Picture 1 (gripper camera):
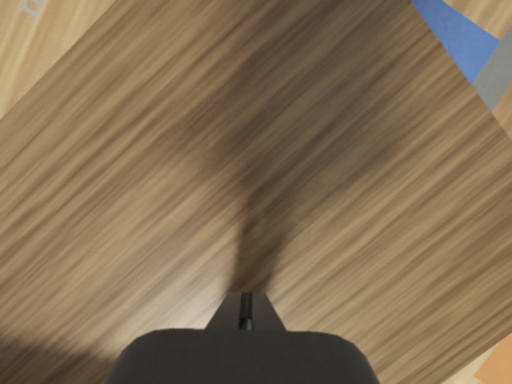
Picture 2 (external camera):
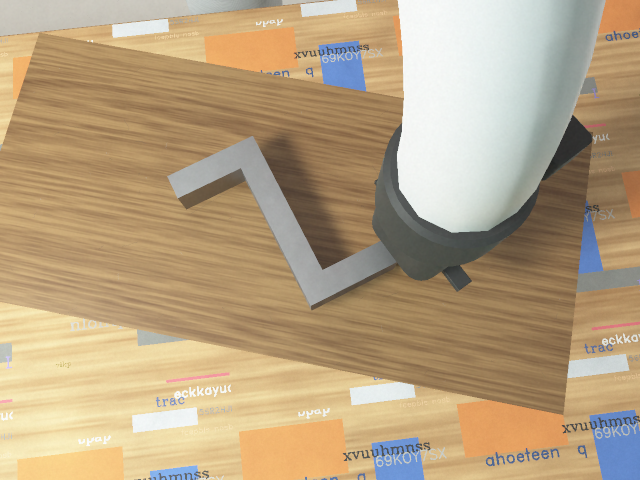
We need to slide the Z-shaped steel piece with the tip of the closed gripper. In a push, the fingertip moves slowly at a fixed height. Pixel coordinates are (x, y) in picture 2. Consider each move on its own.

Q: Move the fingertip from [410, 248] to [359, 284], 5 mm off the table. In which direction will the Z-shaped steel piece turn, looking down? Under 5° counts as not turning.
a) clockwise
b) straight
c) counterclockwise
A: a

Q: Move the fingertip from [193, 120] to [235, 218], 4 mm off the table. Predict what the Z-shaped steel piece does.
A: It slides, and turns counterclockwise by about 15° (seen from above).

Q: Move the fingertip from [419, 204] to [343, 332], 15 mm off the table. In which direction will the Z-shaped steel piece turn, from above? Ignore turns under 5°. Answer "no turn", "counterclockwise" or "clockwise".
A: clockwise
